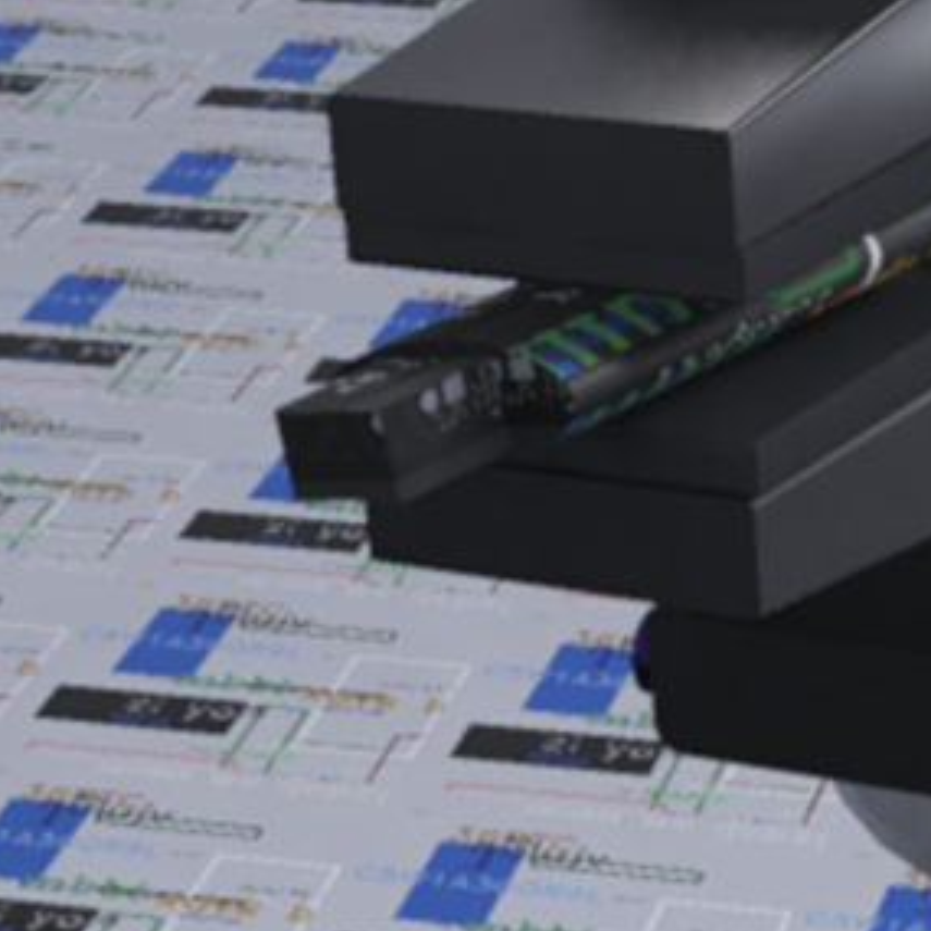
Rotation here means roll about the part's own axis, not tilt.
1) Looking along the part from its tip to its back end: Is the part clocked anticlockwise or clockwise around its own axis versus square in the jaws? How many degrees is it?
Anticlockwise, 9 degrees

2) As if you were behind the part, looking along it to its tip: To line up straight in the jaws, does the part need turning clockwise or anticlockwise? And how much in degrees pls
Anticlockwise, 9 degrees
